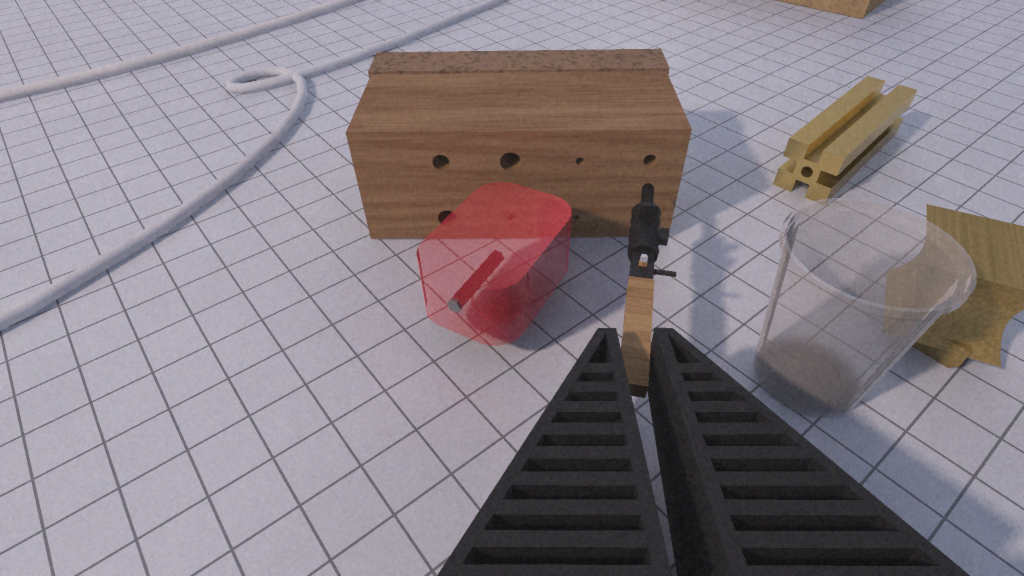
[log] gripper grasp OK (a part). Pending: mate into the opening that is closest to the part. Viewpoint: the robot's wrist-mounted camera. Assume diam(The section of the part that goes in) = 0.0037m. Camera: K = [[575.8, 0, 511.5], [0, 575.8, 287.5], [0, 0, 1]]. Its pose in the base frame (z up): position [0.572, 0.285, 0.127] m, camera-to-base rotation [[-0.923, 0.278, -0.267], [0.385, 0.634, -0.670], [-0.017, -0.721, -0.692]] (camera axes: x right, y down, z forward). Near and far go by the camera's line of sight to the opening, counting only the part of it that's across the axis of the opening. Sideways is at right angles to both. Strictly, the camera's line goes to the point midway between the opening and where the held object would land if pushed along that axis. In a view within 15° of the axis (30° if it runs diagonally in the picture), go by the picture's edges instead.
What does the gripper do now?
Tilt the part's rear end 12° right, pivoting on its tip. Move the part 3 mm right and 3 mm closer to the camera. Then slide it straight in.
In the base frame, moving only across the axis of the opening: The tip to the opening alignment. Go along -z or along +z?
+z
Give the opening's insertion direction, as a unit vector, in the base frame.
[-0.39, -0.92, 0.00]
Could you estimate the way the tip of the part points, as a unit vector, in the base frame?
[-0.57, -0.82, 0.05]
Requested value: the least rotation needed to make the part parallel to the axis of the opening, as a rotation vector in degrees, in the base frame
[3, -1, 11]
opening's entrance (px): (650, 160)
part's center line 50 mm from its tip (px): (638, 309)
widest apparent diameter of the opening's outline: 13 px
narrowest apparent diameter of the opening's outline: 11 px
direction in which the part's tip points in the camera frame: [0.21, -0.71, 0.67]
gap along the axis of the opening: 9 mm
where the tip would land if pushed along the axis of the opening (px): (643, 171)
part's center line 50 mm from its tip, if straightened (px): (681, 305)
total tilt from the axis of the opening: 12°
